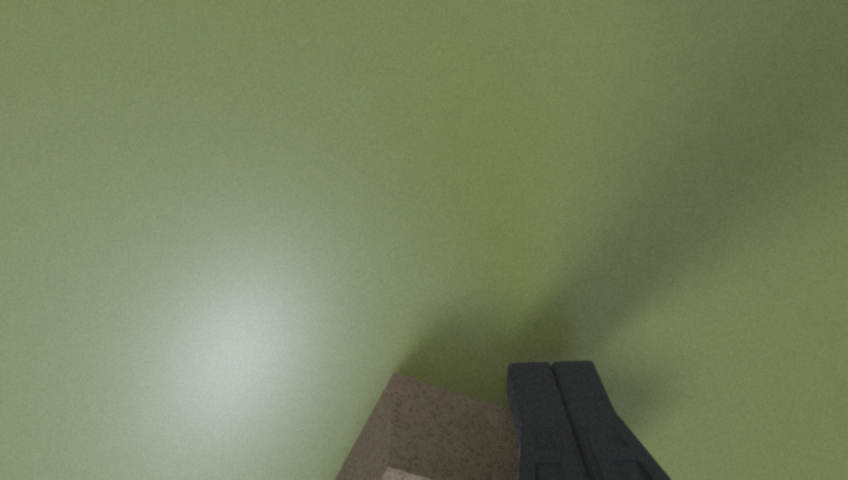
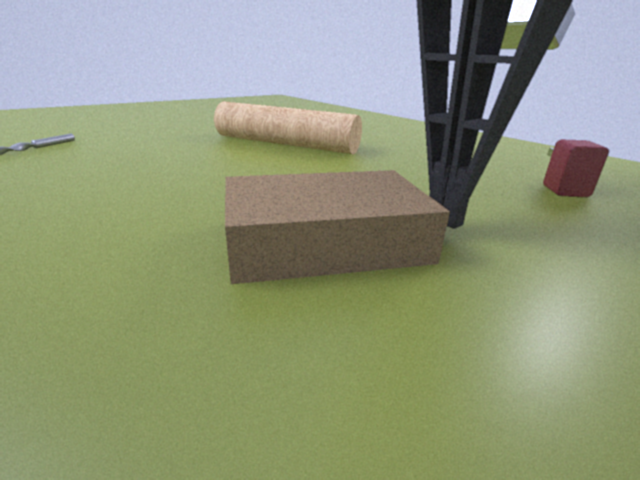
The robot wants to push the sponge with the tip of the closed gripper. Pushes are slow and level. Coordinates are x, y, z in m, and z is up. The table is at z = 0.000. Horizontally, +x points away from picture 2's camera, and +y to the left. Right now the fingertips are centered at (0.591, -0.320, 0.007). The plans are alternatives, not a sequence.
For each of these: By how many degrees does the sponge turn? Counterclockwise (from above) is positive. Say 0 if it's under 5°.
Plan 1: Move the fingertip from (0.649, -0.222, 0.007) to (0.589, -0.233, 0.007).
17
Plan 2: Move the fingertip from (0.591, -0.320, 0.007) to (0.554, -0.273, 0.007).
-20
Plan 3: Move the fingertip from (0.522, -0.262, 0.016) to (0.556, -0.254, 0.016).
0
